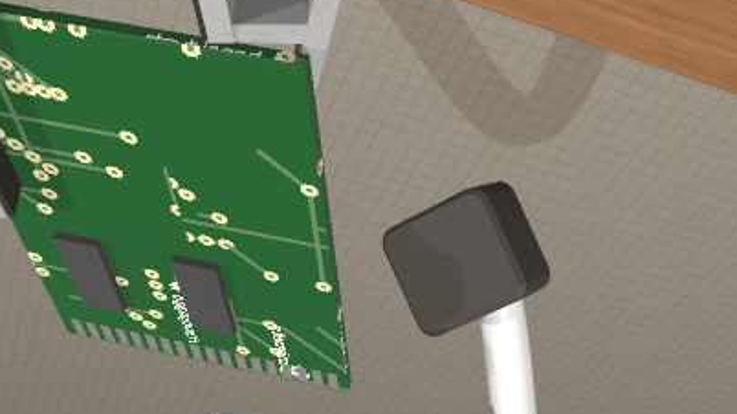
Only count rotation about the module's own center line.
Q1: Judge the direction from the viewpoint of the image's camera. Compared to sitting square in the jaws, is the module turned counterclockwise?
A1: no
